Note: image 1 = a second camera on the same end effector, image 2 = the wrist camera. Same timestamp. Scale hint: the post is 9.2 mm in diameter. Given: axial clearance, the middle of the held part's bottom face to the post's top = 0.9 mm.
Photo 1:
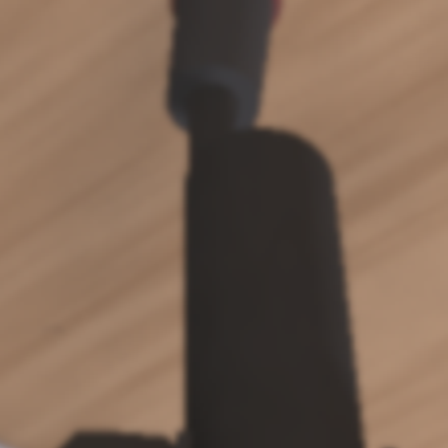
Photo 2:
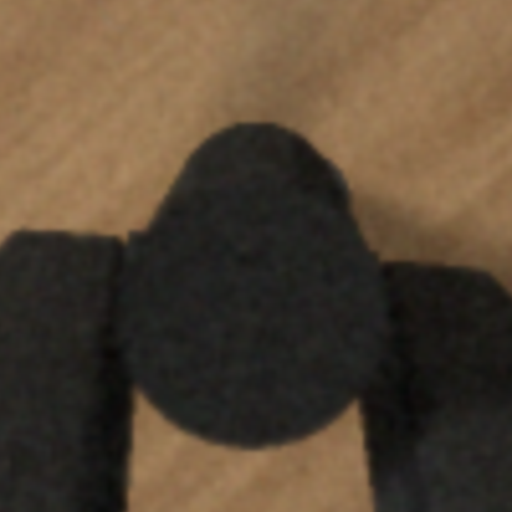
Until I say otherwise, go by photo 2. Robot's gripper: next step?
Swing the held part's rear end 5° to the right and 4° toward the top of the picture, pivoting on its leading end. Move the held part 5 mm to the right. Then slide it straight on.
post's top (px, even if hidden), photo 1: [204, 178]
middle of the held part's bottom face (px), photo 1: [259, 187]
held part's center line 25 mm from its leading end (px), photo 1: [272, 401]
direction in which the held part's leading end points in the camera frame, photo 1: [-0.03, -0.69, 0.72]
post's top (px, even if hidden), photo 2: [314, 203]
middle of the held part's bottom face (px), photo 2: [256, 203]
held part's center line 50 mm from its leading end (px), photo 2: [252, 293]
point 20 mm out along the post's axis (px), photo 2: [350, 206]
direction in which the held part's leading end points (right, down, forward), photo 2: [0.03, -0.09, 1.00]
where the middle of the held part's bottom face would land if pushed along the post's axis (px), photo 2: [255, 203]
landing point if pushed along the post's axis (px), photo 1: [259, 180]
